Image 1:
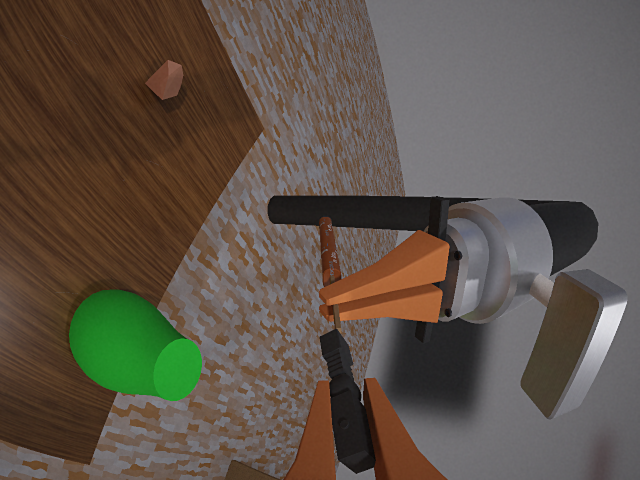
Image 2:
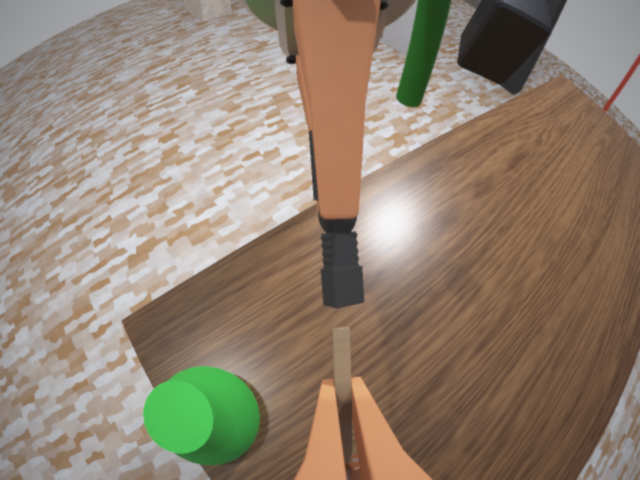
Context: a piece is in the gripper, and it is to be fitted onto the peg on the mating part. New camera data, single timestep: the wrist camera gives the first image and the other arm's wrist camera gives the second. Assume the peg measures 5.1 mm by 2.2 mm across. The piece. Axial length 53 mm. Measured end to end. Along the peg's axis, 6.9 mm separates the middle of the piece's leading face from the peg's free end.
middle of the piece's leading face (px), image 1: [334, 340]
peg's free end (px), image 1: [338, 333]
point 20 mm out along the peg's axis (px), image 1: [342, 366]
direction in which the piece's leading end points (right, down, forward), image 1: [-0.10, -0.37, 0.92]
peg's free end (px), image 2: [340, 328]
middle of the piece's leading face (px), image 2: [343, 304]
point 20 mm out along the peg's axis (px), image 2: [338, 260]
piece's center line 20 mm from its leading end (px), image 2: [339, 237]
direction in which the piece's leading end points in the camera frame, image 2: [0.07, 1.00, 0.00]
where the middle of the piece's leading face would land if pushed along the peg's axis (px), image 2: [344, 326]
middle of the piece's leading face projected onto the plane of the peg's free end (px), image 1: [333, 330]

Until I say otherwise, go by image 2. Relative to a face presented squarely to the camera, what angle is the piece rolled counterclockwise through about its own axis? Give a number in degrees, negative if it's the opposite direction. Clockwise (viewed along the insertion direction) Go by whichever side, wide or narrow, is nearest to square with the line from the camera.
33

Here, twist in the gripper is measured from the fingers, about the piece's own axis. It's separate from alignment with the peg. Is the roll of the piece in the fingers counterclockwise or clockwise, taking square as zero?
counterclockwise

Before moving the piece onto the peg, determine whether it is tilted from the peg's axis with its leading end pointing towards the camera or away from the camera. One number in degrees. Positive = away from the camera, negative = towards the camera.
4

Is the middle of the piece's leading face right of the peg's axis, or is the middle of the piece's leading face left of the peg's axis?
right

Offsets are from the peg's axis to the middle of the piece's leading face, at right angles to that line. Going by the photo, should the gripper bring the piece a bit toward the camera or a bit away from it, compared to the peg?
A bit toward the camera, 2.3 mm.

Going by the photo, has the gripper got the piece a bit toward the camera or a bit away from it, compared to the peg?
A bit away from the camera, 2.3 mm.

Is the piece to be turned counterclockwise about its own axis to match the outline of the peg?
no

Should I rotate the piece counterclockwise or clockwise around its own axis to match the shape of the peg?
clockwise

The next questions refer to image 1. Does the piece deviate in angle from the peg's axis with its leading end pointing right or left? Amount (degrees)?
left, 4 degrees

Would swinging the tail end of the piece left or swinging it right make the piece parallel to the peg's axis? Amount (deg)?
left, 4 degrees
